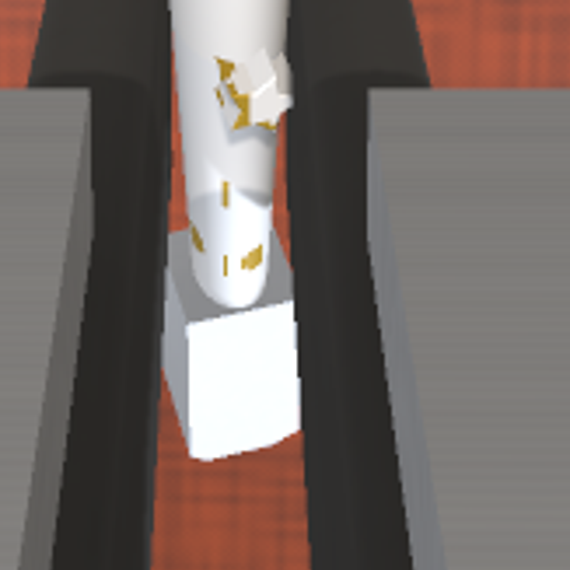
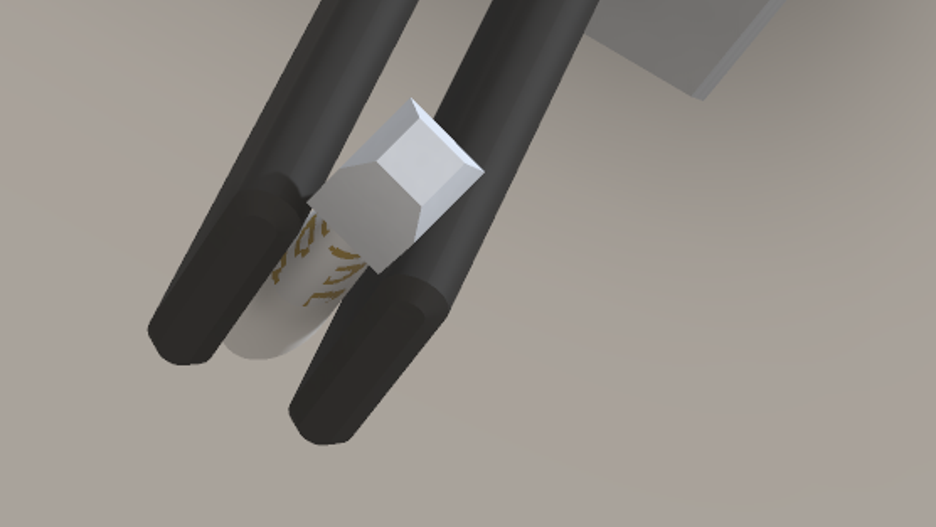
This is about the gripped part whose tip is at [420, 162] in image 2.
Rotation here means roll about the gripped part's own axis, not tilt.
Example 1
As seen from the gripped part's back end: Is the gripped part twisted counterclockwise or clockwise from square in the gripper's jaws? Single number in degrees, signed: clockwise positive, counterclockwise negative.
-16
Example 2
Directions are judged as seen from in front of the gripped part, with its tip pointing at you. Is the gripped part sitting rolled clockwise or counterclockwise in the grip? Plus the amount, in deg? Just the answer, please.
clockwise, 16 degrees
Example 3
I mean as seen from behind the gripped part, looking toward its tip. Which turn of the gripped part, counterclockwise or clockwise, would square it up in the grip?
clockwise
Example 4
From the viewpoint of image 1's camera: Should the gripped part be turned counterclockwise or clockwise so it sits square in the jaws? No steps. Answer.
clockwise
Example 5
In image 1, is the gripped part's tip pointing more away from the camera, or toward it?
away
